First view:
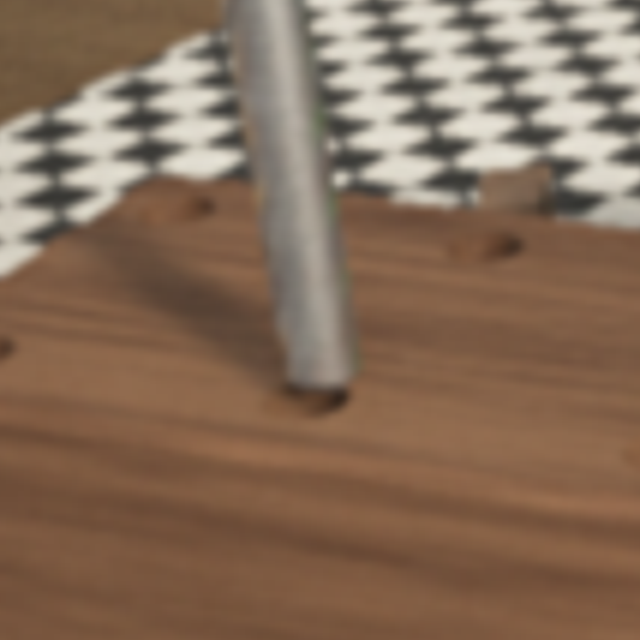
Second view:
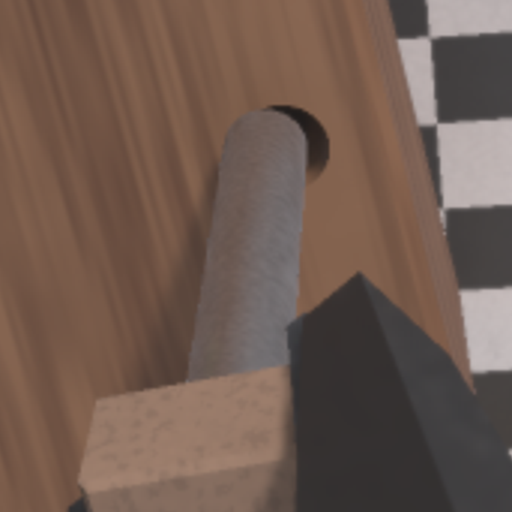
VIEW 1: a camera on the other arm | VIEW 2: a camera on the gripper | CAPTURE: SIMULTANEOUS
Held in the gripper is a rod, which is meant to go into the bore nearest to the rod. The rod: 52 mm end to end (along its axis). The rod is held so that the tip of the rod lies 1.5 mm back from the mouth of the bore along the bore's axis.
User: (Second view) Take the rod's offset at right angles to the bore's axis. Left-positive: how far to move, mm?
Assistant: -1.4 mm
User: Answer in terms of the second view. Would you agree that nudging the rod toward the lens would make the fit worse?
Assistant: Yes
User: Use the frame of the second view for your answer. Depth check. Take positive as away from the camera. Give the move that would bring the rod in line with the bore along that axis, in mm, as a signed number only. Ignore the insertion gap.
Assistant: +1.4
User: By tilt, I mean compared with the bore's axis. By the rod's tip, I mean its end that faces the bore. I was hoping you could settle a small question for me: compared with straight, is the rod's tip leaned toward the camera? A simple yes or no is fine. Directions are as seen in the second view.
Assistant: Yes
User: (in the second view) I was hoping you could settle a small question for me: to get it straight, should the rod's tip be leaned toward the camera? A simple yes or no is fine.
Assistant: No
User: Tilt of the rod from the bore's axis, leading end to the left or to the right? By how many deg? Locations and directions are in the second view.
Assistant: 2° right
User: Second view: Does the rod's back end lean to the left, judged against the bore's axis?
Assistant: yes
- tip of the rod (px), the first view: [325, 382]
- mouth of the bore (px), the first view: [305, 400]
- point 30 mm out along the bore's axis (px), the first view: [251, 77]
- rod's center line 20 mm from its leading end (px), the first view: [291, 168]
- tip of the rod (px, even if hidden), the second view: [266, 140]
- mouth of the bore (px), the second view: [282, 148]
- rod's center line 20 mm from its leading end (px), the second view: [251, 269]
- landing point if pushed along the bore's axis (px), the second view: [266, 133]
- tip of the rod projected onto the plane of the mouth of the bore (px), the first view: [327, 397]
